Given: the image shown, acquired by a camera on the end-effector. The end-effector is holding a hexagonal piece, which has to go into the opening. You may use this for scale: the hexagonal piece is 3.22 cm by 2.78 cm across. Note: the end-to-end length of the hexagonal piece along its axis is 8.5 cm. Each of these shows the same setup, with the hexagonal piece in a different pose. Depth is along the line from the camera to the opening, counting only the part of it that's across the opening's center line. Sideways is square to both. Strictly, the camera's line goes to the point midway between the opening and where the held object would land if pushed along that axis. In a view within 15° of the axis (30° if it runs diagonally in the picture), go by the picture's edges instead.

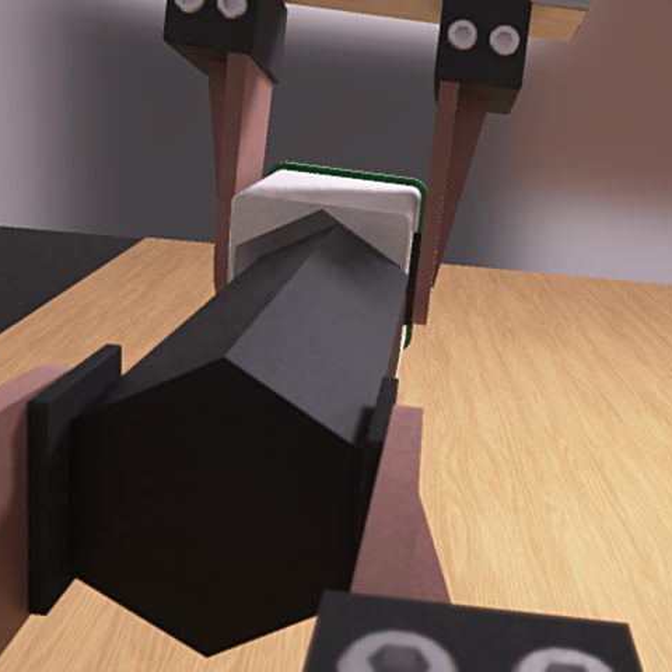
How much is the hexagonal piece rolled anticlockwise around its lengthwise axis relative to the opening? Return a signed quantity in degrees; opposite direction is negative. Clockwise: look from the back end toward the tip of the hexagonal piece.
0.0

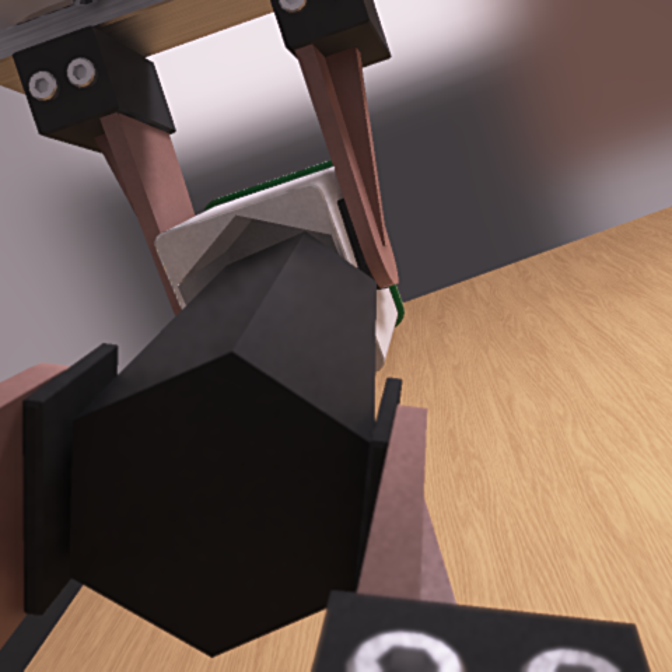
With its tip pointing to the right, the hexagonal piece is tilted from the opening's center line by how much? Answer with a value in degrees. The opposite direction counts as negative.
-5.1
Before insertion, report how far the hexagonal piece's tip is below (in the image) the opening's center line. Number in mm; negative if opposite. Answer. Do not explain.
2

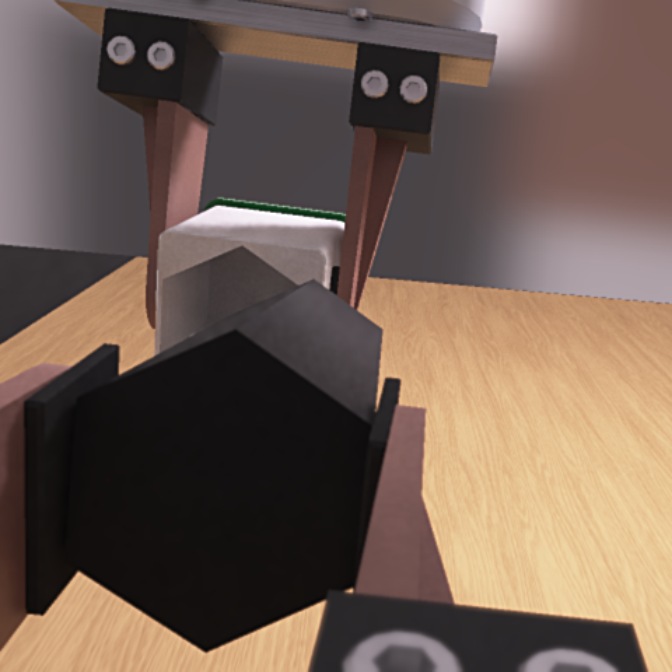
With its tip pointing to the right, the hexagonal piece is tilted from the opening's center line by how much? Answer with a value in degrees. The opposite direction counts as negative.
-4.5
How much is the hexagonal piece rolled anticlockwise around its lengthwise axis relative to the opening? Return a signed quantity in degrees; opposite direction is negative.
0.0
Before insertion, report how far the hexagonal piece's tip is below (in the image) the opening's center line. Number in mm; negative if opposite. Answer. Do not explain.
2

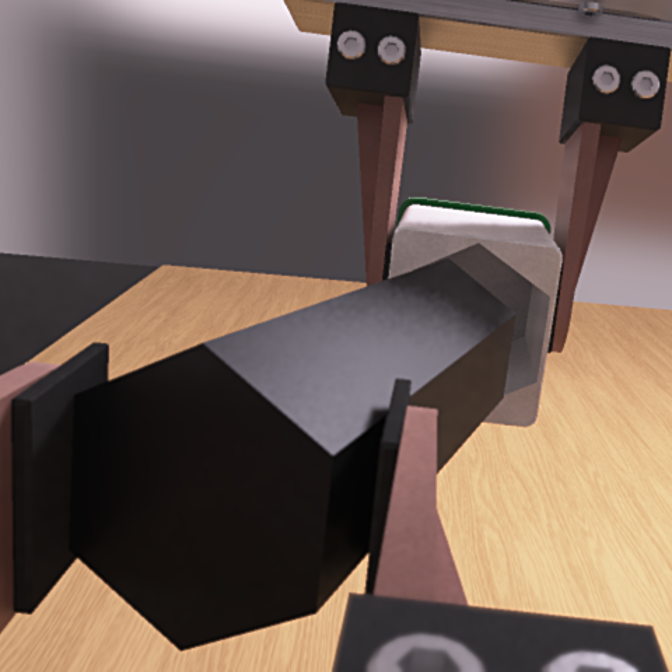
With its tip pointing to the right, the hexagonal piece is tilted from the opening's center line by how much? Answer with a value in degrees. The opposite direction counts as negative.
14.9
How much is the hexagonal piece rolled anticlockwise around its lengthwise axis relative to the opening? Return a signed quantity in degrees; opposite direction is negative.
0.0
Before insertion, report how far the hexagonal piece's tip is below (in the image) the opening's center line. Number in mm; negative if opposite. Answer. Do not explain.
-1

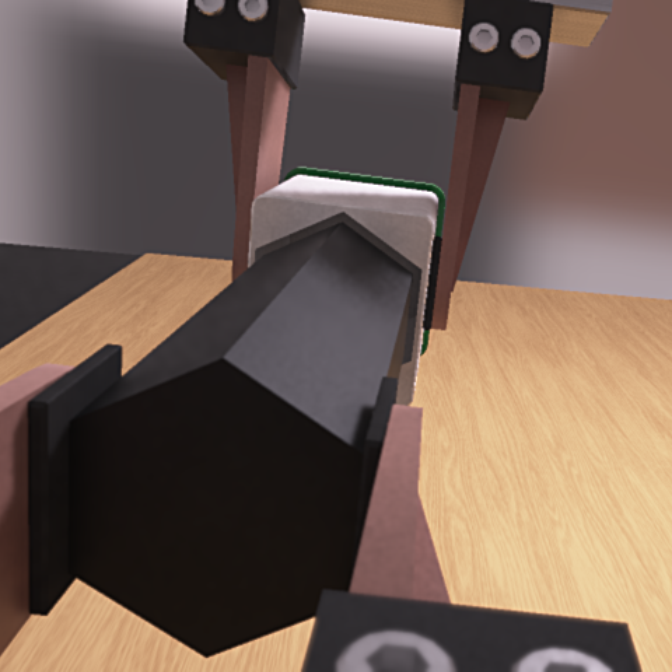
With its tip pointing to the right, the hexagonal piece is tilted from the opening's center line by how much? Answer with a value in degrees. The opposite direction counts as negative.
0.0
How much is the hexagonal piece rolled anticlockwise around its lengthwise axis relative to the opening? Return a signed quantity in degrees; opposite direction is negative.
0.0
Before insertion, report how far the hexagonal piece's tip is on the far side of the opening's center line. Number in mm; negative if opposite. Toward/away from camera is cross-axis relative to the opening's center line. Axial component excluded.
0
